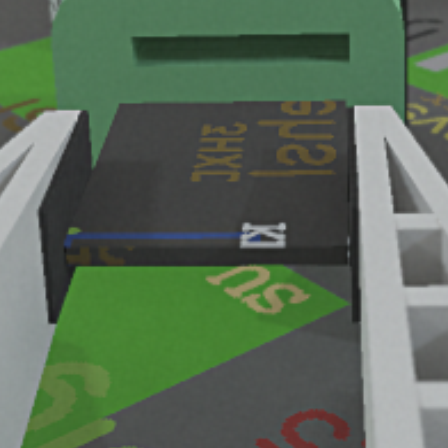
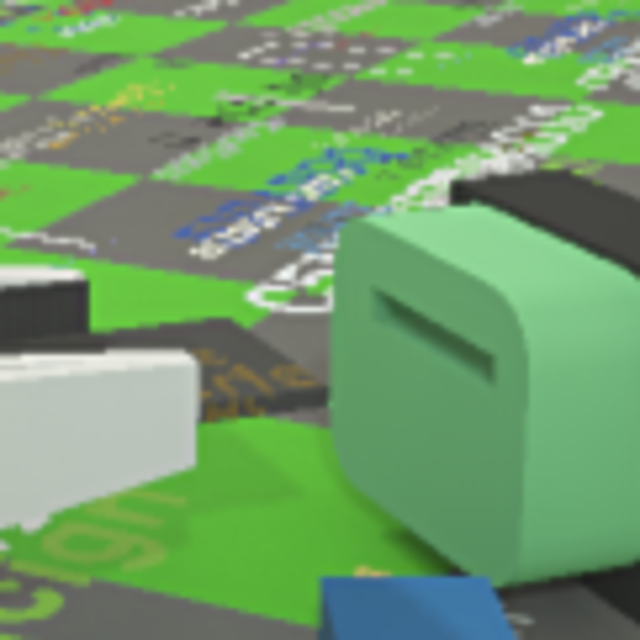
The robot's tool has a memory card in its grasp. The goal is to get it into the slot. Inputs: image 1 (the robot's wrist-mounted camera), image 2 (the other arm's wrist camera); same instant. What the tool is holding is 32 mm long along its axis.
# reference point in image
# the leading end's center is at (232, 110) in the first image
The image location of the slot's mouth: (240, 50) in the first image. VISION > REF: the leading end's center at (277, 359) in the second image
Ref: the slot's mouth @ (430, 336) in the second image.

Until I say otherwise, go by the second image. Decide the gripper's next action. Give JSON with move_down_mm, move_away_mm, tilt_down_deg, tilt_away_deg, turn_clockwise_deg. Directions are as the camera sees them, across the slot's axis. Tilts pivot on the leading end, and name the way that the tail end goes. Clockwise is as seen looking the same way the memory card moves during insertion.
{"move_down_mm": -0.3, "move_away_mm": 0.2, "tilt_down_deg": 0, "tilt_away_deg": 0, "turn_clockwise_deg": 0}
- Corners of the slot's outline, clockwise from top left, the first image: (131, 37), (349, 32), (350, 63), (133, 67)
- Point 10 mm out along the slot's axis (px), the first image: (234, 81)
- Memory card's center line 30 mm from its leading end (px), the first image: (207, 244)
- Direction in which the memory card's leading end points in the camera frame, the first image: [0.08, -0.32, 0.94]
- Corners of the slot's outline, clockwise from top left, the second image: (372, 285), (494, 356), (493, 392), (371, 318)
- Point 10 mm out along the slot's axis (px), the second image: (345, 347)
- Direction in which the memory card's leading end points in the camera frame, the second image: [0.94, -0.08, 0.34]
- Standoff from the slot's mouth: 18 mm
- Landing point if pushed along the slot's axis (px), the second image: (431, 339)
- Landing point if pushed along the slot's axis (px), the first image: (242, 52)
